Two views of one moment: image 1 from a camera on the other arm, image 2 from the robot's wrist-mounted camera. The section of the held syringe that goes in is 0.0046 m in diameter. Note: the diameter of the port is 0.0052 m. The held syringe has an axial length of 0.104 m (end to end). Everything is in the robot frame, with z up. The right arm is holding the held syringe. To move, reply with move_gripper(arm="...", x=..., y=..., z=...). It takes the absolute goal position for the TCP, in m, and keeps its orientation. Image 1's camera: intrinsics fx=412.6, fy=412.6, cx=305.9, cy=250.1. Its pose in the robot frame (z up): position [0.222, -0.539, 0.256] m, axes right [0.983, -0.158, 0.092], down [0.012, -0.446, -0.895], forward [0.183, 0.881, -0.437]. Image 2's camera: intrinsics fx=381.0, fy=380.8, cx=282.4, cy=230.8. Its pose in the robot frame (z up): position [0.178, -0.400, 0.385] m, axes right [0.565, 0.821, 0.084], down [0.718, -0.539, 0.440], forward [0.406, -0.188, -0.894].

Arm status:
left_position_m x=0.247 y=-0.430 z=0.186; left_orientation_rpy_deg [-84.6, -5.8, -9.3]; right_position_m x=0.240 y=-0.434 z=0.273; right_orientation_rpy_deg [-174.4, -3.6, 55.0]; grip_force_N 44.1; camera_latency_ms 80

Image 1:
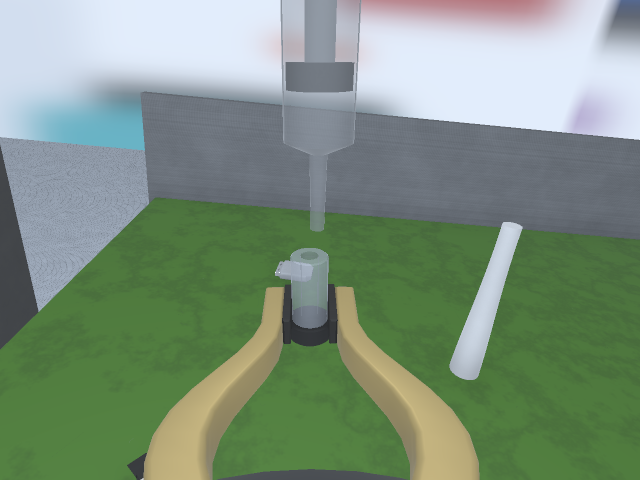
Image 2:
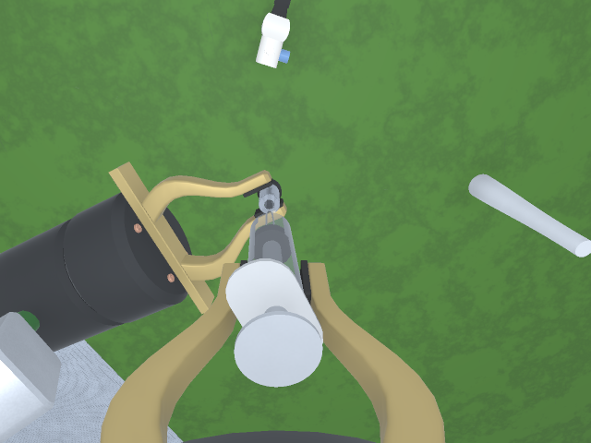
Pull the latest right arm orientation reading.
[-174.4, -3.6, 55.0]
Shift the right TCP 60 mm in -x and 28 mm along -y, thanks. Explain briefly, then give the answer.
Now at x=0.240 y=-0.434 z=0.273
Move by x=-0.060 y=-0.028 z=0.000
x: 0.240 - 0.060 = 0.180
y: -0.434 - 0.028 = -0.462
z: 0.273 + 0.000 = 0.273
So: move_gripper(arm="right", x=0.180, y=-0.462, z=0.273)
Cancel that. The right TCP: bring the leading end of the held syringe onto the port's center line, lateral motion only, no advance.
move_gripper(arm="right", x=0.238, y=-0.433, z=0.273)
